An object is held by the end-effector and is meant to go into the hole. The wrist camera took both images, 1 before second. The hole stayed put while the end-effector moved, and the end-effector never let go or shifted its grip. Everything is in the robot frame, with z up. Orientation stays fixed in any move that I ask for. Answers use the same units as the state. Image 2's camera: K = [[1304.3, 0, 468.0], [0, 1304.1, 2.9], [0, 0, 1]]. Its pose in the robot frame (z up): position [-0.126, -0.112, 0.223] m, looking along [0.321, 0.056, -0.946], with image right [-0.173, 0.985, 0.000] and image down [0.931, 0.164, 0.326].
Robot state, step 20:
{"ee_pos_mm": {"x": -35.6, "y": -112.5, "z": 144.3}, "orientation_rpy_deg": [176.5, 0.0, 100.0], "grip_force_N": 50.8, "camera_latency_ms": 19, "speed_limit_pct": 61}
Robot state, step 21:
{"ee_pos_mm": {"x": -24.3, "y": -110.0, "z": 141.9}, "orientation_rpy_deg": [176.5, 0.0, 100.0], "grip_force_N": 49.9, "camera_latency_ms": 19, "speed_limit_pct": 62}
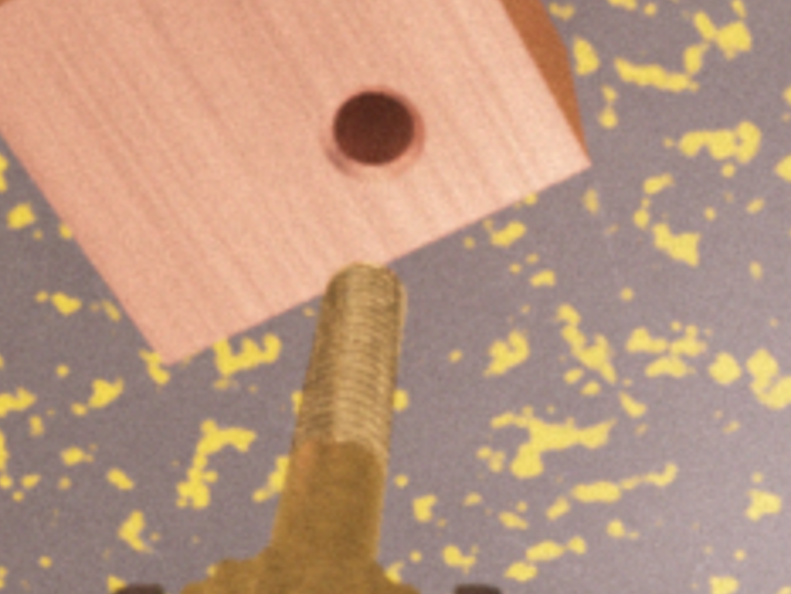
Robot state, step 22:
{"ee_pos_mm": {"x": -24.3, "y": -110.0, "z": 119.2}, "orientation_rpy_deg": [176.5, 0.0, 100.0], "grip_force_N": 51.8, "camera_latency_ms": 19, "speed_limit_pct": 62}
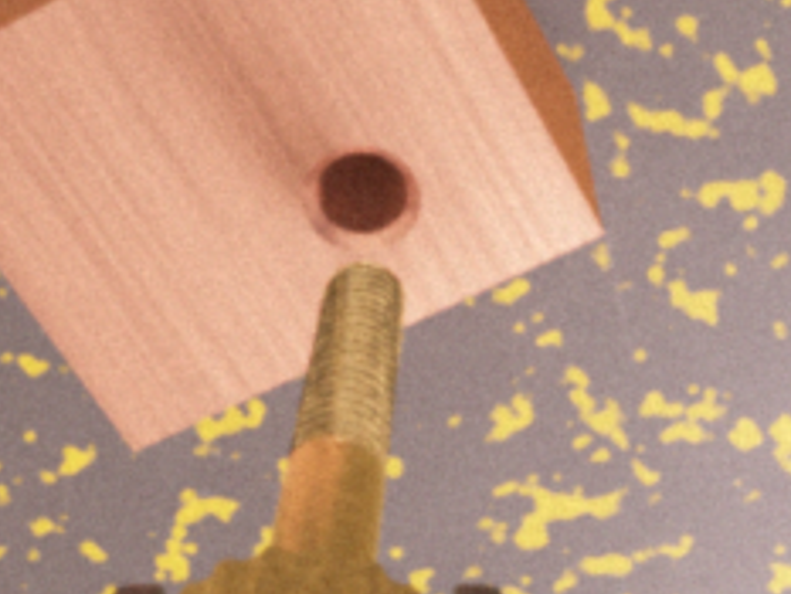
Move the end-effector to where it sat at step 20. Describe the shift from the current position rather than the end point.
{"x": -11.3, "y": -2.5, "z": 25.1}

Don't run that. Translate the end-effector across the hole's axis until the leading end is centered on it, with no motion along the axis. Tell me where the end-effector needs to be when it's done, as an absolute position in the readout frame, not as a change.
{"x": -34.3, "y": -112.7, "z": 119.2}
